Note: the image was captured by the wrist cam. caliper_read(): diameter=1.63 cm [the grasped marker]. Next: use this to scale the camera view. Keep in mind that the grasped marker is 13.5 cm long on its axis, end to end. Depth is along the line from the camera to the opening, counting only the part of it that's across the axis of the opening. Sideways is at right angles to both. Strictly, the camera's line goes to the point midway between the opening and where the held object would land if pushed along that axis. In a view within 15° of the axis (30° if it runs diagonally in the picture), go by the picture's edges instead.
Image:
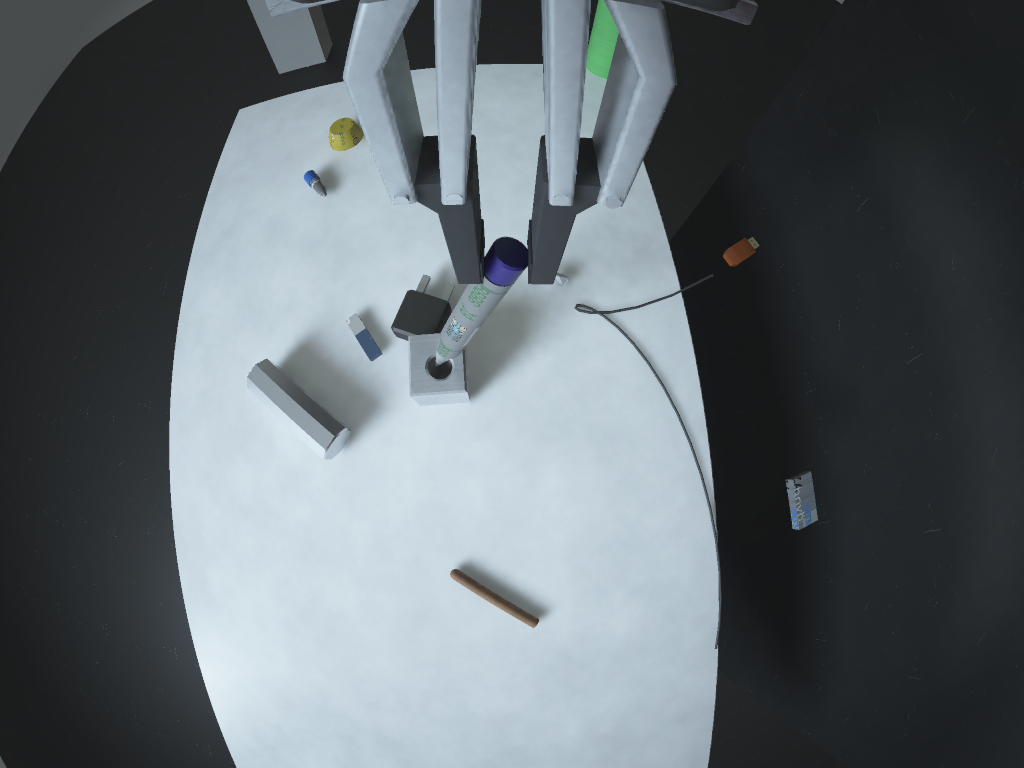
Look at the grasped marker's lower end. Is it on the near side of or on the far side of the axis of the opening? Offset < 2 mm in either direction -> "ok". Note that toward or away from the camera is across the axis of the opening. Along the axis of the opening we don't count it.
ok
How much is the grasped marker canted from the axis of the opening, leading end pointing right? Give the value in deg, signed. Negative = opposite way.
-19.7
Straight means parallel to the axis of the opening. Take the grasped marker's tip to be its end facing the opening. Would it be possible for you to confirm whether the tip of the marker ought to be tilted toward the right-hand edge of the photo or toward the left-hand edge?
It ought to be tilted toward the right-hand edge.
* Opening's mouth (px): (439, 366)
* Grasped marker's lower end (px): (436, 365)
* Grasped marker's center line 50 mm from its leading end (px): (455, 336)
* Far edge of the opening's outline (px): (434, 356)
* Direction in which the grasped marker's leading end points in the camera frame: [-0.38, 0.29, 0.88]
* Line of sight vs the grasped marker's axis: 22.8 deg
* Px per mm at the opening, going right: 1.5
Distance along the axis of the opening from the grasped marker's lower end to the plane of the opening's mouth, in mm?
Unclear from this far: about 0 to 14 mm. A closer look would help.
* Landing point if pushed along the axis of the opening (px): (437, 366)
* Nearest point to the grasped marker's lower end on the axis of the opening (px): (438, 365)
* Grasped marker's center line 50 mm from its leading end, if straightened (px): (425, 343)
